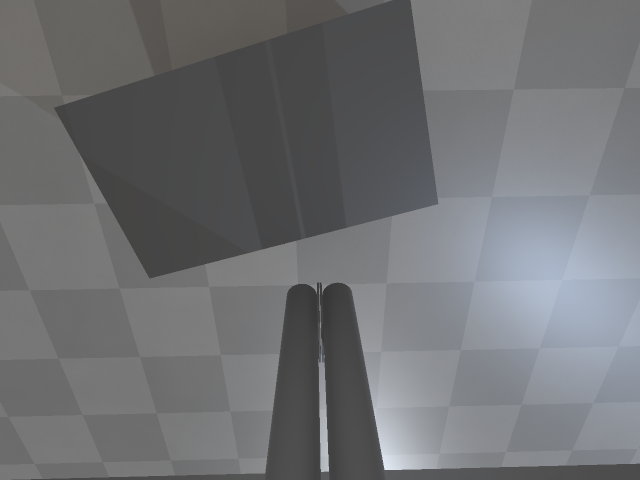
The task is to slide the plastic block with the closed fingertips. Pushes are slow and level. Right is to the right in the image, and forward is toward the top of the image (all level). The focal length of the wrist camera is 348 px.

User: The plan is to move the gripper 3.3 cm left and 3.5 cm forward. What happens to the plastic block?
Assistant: It slides, and turns clockwise by about 30° (seen from above).

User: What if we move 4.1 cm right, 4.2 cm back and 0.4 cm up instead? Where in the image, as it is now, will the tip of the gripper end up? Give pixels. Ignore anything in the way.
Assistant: [440, 408]

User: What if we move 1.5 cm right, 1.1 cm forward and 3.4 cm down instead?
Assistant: [359, 222]

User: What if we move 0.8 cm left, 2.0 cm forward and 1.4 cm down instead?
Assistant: [293, 221]

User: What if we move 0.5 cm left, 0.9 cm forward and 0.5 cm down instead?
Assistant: [302, 265]
